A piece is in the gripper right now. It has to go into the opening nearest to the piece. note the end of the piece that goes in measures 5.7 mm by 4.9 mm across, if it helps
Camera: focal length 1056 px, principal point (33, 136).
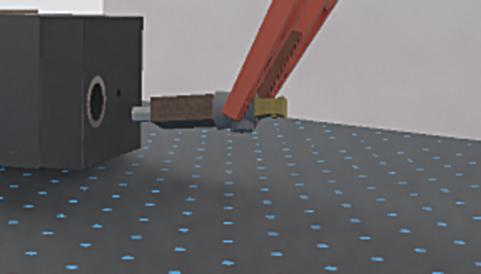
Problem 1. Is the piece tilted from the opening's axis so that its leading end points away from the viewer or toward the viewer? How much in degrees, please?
0°
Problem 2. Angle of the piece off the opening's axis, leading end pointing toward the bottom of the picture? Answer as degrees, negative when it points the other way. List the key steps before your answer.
Leading end at (133, 114)
50 mm back along its center line: (273, 107)
If it were straight, that would be at (273, 121)
The difference has a component of 14.2 px toward the top of the picture
At about 2.94 px/mm, that's 14.2 / 2.94 = 4.8 mm
Its back end leans asin(4.8 / 50) = 6° that way, so its leading end points toward the bottom of the picture
Answer: 6
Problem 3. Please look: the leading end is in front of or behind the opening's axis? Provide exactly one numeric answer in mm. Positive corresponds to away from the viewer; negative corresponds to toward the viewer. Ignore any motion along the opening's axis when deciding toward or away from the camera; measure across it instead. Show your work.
Leading end at (133, 114), opening at (118, 96)
Gap along the axis ≈ 6.0 mm
Pushed straight in, it lands at (118, 113)
Its miss has a component of 0.4 px away from the viewer
Scale that way ≈ 0.93 px/mm
Offset = 0.4 / 0.93 = 0.4 mm
Answer: 0.4
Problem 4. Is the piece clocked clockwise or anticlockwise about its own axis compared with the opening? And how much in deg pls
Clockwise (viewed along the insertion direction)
Unclear from this view: probably between 22° clockwise and 28° anticlockwise. I'd look again from closer, or from another side.
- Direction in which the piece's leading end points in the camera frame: [-0.91, 0.04, 0.40]
